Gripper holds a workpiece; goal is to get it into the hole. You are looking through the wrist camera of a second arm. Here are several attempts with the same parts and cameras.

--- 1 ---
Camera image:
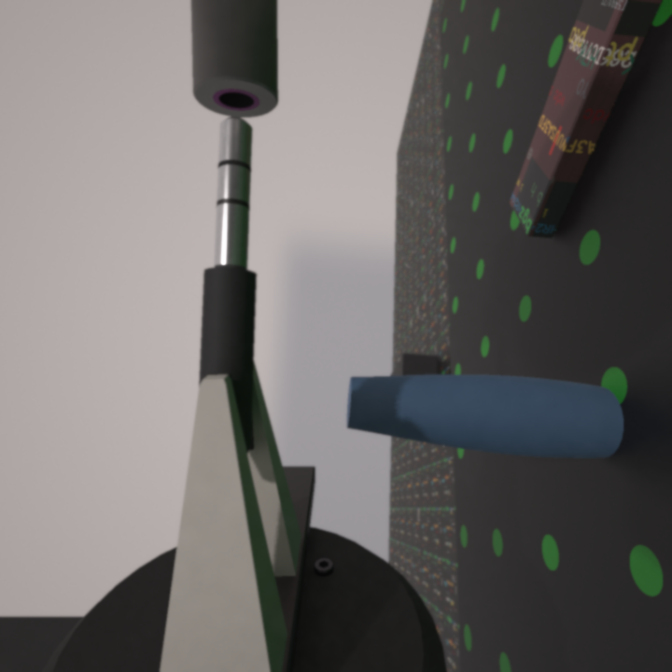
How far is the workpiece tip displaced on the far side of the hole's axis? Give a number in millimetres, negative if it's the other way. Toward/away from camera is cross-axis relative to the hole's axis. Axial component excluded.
-3.7
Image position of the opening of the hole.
(236, 100)
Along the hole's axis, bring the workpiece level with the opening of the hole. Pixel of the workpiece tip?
(236, 91)
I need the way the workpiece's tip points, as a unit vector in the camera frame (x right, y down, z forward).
[0.02, -1.00, 0.07]
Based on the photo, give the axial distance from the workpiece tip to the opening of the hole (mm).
6.0

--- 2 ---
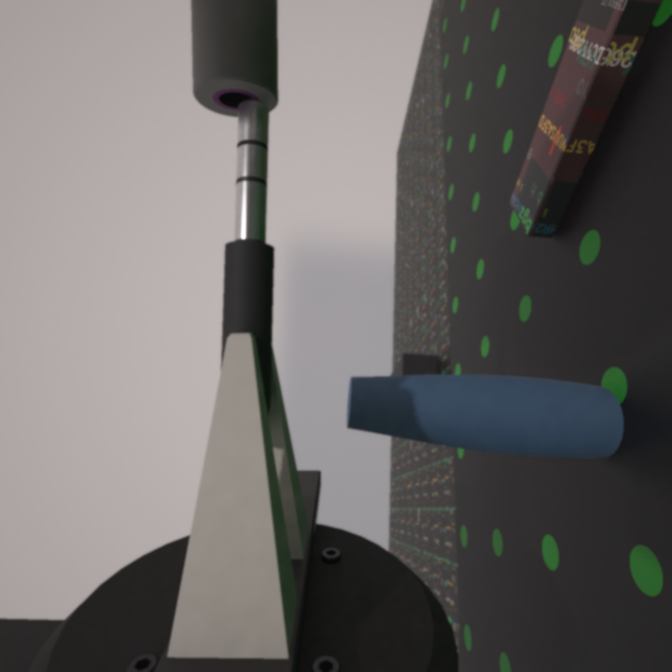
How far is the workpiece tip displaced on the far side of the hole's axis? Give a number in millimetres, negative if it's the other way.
0.6
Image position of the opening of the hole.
(236, 100)
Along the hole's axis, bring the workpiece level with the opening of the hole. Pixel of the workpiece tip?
(254, 103)
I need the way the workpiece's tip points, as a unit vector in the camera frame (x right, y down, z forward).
[0.02, -1.00, 0.06]
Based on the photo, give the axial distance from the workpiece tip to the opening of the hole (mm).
0.4

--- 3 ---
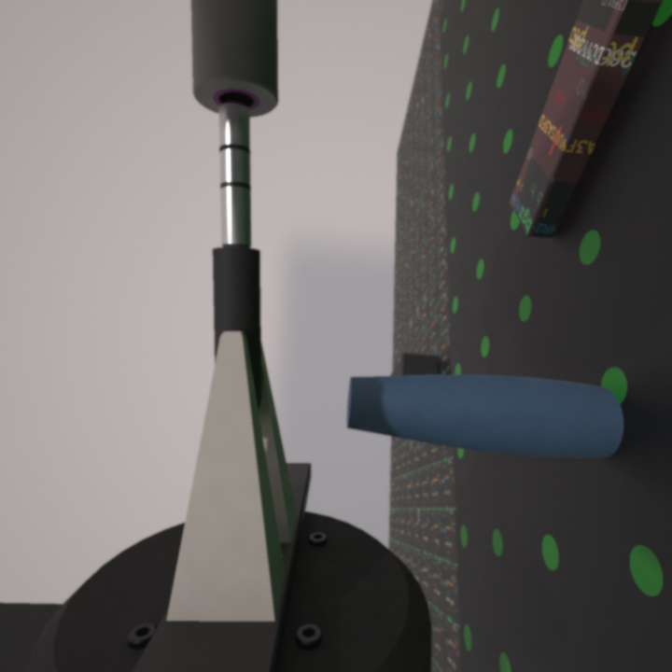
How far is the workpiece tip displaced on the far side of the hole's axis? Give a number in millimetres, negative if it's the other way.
2.1
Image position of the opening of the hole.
(236, 100)
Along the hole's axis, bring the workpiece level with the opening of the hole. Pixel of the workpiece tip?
(234, 104)
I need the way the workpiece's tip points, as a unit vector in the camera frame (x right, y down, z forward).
[0.00, -1.00, -0.06]
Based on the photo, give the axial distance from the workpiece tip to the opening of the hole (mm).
0.1

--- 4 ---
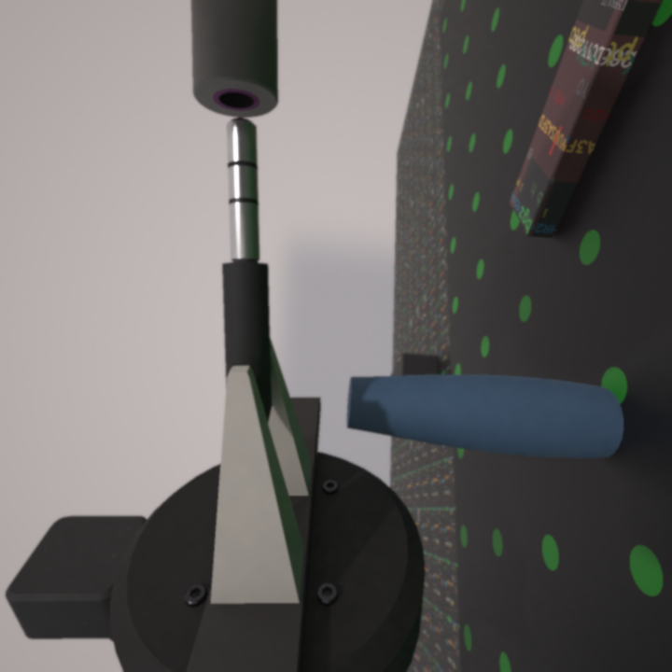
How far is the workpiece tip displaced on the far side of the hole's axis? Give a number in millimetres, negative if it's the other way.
3.2
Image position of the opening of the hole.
(236, 100)
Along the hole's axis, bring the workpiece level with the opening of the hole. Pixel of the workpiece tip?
(241, 107)
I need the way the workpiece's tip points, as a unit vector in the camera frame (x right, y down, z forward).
[-0.01, -1.00, -0.08]
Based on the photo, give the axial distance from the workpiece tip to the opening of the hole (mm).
2.9

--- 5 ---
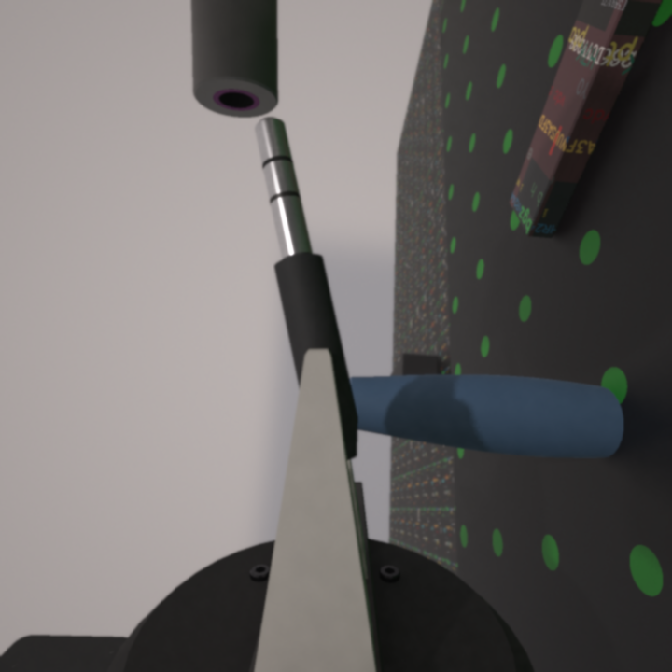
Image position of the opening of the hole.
(236, 100)
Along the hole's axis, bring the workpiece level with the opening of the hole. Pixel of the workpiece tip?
(268, 100)
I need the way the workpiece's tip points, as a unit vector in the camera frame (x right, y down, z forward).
[-0.21, -0.97, 0.10]
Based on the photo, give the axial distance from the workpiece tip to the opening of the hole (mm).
4.6

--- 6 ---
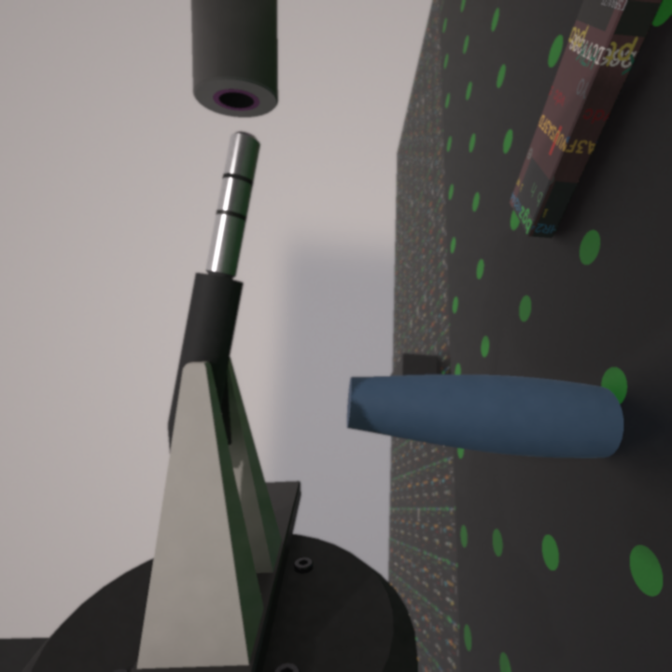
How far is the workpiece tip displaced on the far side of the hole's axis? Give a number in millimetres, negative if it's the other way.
0.8
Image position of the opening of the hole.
(236, 100)
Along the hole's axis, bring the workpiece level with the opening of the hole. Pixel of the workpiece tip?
(245, 103)
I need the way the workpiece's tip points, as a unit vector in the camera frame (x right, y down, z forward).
[0.19, -0.98, -0.02]
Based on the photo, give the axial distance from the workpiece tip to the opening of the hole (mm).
6.8

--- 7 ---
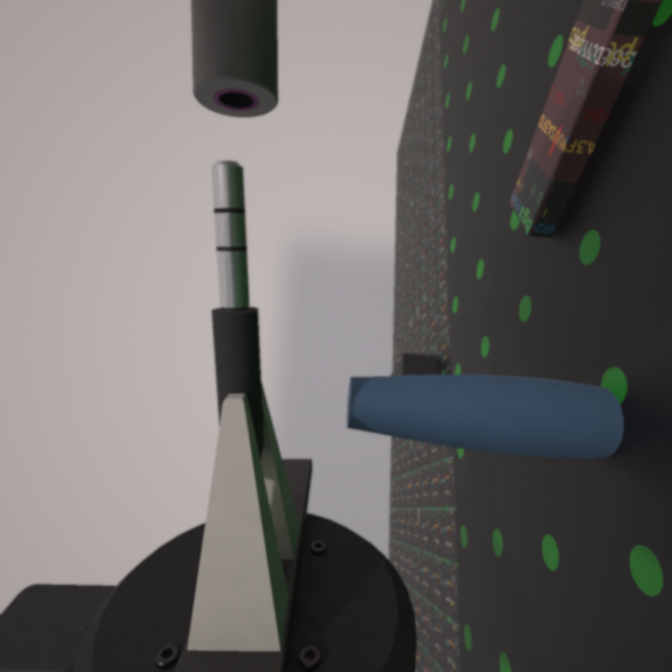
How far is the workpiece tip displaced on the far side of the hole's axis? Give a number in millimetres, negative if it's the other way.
-2.2
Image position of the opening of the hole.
(236, 100)
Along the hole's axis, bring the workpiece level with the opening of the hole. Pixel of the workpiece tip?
(226, 94)
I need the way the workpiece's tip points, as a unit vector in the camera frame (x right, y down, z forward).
[0.00, -0.97, -0.22]
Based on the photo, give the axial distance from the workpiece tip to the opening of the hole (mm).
13.3
